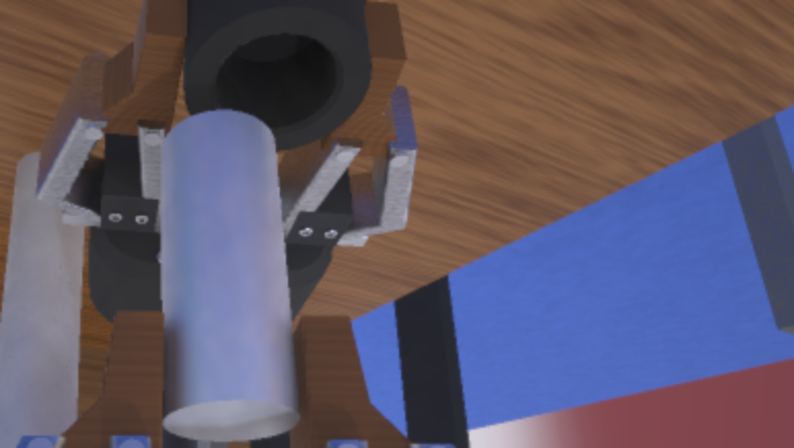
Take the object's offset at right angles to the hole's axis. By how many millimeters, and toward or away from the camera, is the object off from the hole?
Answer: 5.2 mm away from the camera.
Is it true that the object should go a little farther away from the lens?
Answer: No
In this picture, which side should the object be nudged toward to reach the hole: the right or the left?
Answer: It should be nudged toward the right.
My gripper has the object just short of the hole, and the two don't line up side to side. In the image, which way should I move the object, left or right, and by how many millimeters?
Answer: Right, 13.6 mm
